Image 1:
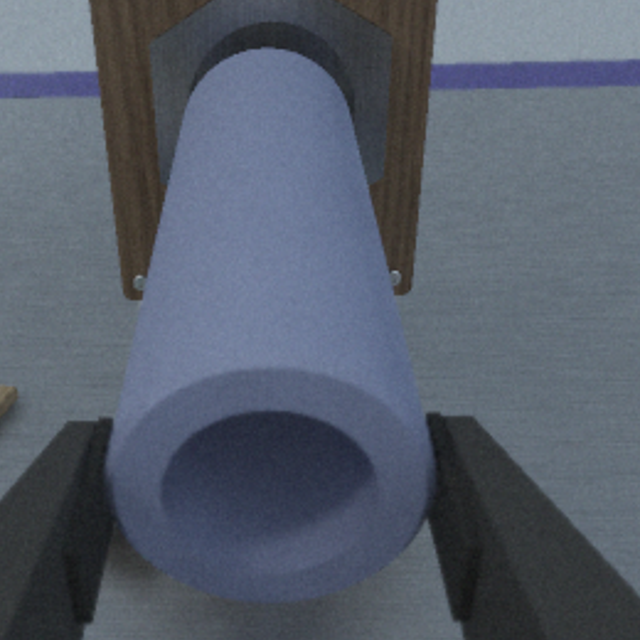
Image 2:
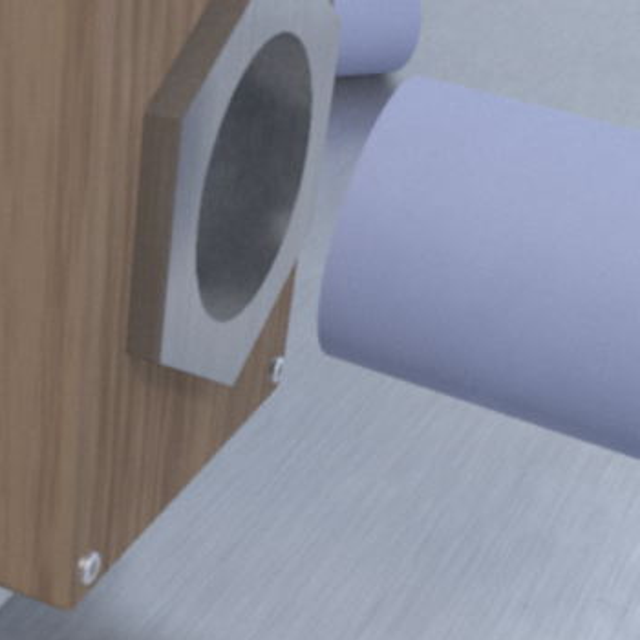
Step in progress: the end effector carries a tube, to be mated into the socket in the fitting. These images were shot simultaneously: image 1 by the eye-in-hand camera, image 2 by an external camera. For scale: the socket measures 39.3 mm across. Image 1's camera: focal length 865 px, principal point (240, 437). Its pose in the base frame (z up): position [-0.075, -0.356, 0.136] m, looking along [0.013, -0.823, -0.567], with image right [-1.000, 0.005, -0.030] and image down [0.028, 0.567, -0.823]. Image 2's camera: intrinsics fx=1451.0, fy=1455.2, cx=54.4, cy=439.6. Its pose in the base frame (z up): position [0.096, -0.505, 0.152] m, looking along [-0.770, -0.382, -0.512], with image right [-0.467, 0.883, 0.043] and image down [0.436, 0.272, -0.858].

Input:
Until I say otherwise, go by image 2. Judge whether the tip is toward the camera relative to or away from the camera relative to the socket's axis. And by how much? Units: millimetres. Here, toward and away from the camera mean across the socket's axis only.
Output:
1 mm toward

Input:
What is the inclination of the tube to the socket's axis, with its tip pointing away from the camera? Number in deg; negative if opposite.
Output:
-1

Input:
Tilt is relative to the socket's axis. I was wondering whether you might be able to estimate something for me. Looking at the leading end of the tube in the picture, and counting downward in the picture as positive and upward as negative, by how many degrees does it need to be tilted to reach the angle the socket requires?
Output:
+3°

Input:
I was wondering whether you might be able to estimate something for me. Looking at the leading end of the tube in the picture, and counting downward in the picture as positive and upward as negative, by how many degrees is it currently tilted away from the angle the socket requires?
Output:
-3°
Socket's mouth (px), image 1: (271, 113)
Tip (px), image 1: (266, 138)
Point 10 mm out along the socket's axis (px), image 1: (271, 124)
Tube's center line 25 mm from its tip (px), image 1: (266, 182)
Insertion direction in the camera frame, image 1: [0.02, -0.57, 0.82]
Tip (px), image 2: (374, 218)
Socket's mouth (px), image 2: (257, 180)
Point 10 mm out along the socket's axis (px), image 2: (327, 197)
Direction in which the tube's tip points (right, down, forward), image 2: [-0.87, -0.33, 0.37]
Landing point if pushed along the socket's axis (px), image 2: (253, 190)
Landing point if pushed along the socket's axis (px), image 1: (266, 118)

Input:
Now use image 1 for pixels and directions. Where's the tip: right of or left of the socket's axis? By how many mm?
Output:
1 mm left

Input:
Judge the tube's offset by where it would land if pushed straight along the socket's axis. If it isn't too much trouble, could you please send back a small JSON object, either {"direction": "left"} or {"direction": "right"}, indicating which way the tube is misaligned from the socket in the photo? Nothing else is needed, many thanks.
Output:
{"direction": "left"}

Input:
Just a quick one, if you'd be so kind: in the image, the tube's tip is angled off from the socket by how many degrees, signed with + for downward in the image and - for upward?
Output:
-3°
